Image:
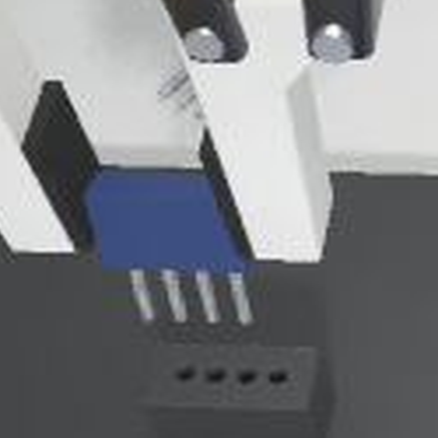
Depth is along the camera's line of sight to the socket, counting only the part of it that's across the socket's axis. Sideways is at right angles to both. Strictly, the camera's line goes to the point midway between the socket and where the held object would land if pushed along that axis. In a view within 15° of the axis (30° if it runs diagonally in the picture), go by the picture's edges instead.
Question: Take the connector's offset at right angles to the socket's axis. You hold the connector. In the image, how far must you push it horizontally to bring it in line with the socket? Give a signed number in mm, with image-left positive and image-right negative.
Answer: -1.6 mm

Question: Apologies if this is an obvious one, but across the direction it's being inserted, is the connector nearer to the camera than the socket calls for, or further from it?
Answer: further

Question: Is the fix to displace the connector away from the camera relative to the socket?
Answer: No

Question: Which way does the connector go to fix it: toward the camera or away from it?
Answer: Toward the camera, 2.3 mm.

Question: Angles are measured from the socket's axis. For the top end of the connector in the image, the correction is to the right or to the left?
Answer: left

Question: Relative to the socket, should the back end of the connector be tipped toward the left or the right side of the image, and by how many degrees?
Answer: Toward the left side, 6 degrees

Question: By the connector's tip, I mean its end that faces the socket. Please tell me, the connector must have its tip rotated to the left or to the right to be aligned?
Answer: To the right.

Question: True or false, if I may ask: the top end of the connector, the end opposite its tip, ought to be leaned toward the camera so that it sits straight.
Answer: True

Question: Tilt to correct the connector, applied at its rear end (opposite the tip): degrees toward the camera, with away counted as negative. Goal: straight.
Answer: 11°
